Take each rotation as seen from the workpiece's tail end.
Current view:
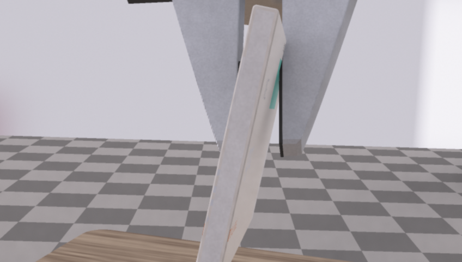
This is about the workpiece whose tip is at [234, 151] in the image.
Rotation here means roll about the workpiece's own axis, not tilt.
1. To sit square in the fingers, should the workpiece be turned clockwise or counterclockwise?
clockwise
